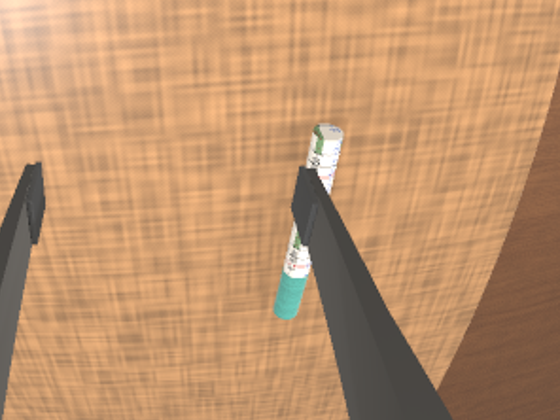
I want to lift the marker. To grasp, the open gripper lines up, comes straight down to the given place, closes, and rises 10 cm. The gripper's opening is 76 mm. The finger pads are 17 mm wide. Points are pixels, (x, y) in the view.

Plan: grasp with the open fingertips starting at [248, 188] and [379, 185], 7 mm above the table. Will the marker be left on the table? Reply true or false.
false
